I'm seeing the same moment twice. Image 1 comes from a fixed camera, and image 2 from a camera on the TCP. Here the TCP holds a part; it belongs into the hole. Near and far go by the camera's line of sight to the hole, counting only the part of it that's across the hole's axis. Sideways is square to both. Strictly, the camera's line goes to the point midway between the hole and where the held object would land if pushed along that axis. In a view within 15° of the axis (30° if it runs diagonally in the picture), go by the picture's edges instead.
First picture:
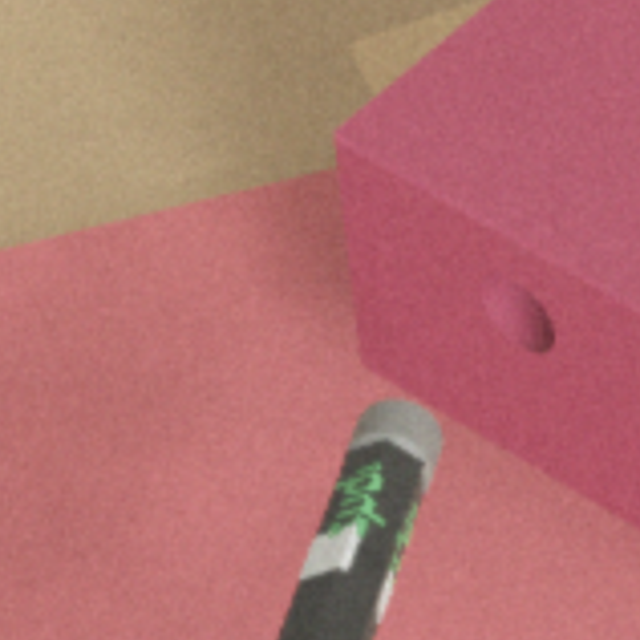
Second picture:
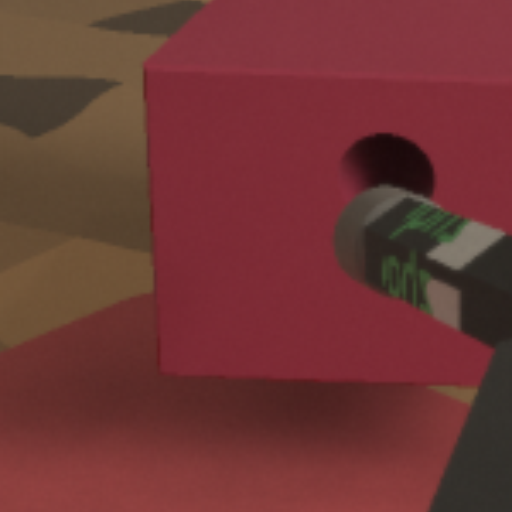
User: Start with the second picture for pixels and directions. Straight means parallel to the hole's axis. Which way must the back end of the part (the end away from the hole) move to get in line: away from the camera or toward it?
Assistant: Away from the camera
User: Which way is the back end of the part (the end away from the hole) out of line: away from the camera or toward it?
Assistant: Toward it
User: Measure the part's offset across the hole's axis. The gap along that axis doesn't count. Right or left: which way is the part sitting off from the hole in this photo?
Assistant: right
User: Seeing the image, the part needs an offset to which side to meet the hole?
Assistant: The left
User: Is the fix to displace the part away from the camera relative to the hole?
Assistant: Yes
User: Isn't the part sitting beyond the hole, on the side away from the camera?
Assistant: No
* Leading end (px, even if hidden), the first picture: (400, 431)
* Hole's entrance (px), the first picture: (517, 313)
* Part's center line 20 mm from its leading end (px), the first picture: (363, 533)
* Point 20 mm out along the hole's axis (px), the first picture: (403, 415)
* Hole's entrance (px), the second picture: (386, 179)
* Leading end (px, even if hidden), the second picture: (379, 235)
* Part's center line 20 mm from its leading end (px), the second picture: (450, 267)
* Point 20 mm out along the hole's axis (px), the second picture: (348, 252)
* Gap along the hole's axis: 24.6 mm
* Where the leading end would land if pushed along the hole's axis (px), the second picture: (421, 146)
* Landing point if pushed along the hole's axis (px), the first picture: (542, 304)
